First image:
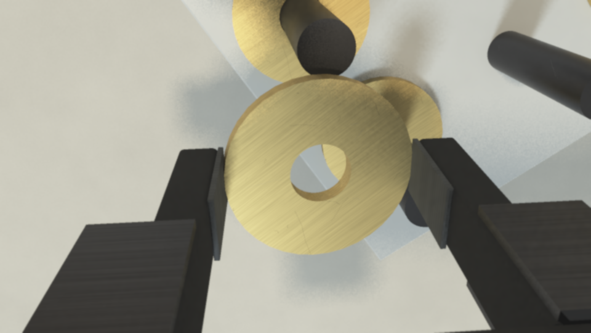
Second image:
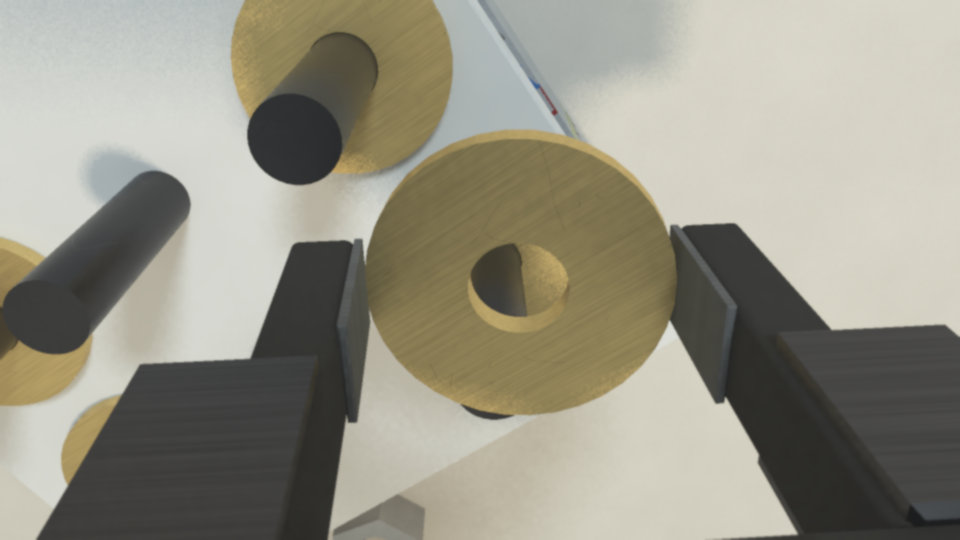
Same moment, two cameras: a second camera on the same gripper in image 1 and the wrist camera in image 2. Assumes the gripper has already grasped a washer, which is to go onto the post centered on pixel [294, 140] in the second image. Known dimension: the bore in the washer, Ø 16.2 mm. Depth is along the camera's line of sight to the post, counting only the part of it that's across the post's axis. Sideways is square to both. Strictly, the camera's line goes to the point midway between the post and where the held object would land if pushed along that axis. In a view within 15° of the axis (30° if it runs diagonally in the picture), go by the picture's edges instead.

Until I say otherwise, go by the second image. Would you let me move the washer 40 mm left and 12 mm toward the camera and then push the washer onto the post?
No. Tilt the washer's rear end 4 degrees right, pivoting on its leading end. Then make that move, and push it straight on.
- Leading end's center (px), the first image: [316, 165]
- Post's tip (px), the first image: [429, 205]
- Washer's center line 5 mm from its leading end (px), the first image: [321, 173]
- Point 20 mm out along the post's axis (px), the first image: [455, 241]
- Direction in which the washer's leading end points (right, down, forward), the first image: [-0.18, -0.41, 0.89]
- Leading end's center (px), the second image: [519, 274]
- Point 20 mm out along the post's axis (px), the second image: [267, 182]
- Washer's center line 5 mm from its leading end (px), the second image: [518, 288]
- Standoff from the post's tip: 10 mm
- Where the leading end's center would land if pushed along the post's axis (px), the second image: [516, 250]
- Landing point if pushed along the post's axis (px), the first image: [311, 151]
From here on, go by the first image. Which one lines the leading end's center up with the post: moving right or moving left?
Right
